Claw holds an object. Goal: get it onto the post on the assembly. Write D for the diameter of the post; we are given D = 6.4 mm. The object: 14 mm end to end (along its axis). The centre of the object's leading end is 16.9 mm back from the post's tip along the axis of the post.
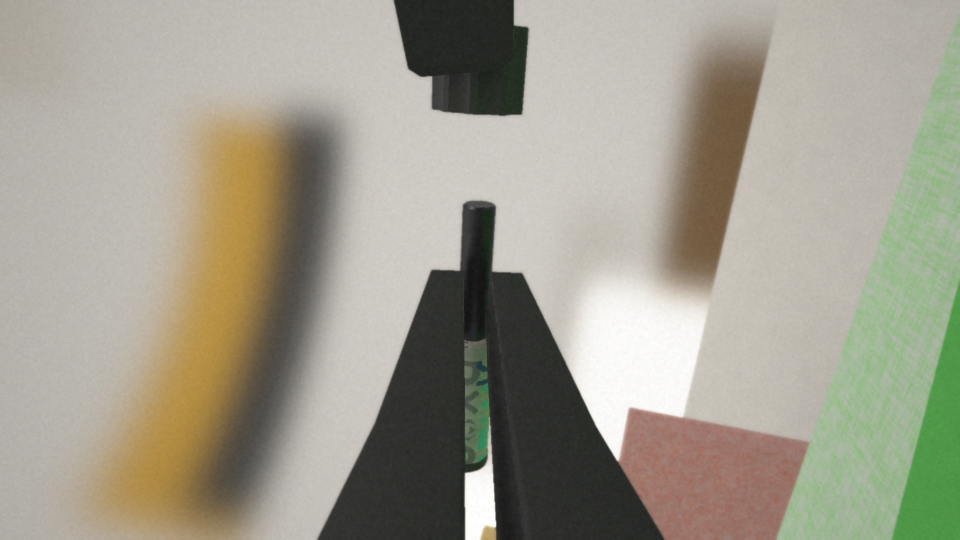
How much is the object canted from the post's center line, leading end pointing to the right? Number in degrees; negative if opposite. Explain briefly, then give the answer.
Leading end at x=477, y=111
10 mm back along its center line: x=480, y=50
If it were straight, that would be at x=480, y=50
The difference has a component of 0.0 px to the right
At about 5.86 px/mm, that's 0.0 / 5.86 = 0.0 mm
Its tail end leans asin(0.0 / 10) = 0° that way
Answer: 0
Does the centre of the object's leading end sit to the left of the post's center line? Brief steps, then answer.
Leading end at x=477, y=111, post at x=479, y=203
Gap along the axis ≈ 16.9 mm
Pushed straight on, it lands at x=473, y=204
Its miss has a component of 6.3 px to the left
Scale that way ≈ 5.3 px/mm
Offset = 6.3 / 5.3 = 1.2 mm
Answer: yes
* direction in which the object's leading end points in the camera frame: [-0.05, 0.94, 0.35]
